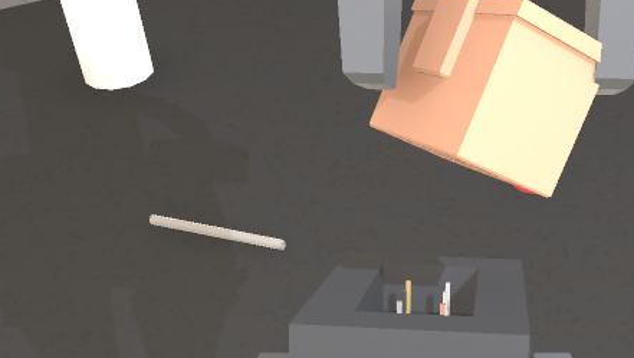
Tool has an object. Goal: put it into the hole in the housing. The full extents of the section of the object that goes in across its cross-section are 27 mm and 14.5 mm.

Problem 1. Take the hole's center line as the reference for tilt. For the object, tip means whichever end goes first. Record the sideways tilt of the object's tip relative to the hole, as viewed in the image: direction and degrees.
Left, 21°
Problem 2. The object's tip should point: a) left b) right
b
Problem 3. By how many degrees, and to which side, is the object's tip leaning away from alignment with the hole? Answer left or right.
21 degrees, left
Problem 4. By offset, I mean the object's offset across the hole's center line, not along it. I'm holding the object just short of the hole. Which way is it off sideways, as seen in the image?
Right.
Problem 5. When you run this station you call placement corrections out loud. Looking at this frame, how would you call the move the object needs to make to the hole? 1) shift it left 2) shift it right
1
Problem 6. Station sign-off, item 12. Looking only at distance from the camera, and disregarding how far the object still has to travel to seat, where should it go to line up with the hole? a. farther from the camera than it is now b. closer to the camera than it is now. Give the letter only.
a
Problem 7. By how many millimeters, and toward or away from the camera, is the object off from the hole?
2.9 mm toward the camera.
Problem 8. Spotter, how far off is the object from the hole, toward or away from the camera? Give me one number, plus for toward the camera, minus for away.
+2.9 mm
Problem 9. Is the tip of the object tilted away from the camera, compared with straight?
No
